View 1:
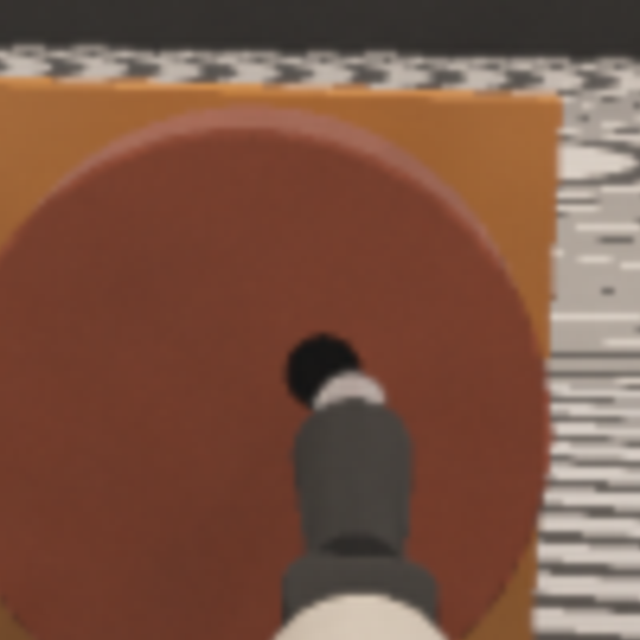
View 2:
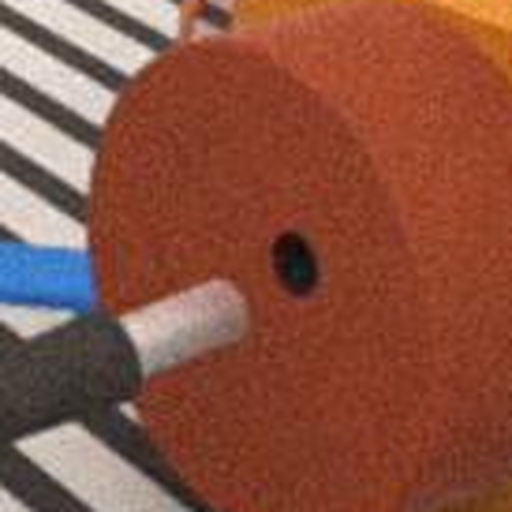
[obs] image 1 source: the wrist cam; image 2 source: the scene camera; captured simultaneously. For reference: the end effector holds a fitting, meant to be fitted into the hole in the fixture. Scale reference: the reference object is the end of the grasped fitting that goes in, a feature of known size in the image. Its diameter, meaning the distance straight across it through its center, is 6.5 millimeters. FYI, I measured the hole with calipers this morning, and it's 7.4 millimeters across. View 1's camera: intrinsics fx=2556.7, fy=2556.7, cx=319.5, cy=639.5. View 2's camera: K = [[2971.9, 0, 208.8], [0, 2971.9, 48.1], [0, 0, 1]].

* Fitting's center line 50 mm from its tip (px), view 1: [356, 583]
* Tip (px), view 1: [351, 409]
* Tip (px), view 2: [228, 308]
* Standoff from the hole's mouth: 11.8 mm
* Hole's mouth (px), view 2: [294, 264]
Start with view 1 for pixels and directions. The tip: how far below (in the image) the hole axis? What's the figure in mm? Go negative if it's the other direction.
1.1
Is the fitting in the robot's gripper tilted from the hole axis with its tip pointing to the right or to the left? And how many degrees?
0 deg
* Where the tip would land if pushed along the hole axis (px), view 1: [350, 384]
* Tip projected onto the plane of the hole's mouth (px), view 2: [310, 280]
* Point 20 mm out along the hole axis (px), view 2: [152, 312]
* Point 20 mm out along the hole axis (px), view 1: [323, 416]
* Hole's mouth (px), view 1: [323, 373]
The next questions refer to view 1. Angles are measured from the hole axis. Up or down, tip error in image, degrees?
Up 3°
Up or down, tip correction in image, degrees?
Down 3°
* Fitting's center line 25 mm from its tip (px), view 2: [39, 384]
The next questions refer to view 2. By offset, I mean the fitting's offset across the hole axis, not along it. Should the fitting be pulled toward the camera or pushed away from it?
pushed
